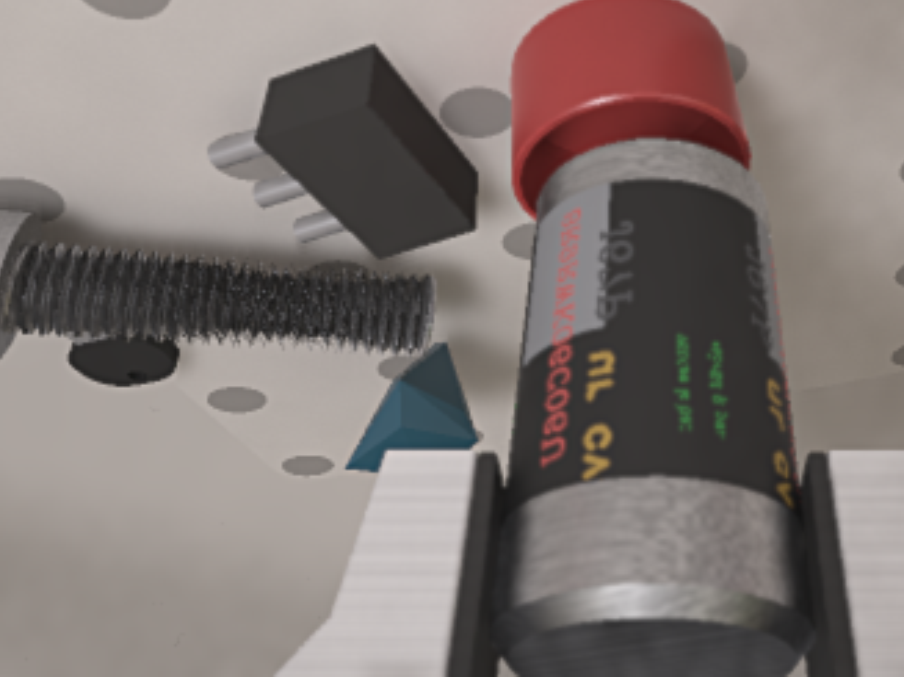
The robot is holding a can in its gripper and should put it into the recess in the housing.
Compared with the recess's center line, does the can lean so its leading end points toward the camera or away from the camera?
Away
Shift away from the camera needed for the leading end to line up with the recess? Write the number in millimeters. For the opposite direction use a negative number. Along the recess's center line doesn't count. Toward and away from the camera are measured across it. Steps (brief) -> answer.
Leading end at (652, 204), recess at (633, 176)
Gap along the axis ≈ 8.7 mm
Pushed straight in, it lands at (645, 156)
Its miss has a component of 17.8 px toward the camera
Scale that way ≈ 4.05 px/mm
Offset = 17.8 / 4.05 = 4.4 mm
Answer: 4.4
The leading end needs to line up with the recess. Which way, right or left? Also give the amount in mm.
Left, 2.3 mm
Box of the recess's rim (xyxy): [520, 101, 743, 240]
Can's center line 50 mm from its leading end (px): (652, 595)
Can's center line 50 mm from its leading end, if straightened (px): (706, 596)
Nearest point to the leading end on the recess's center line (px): (638, 223)
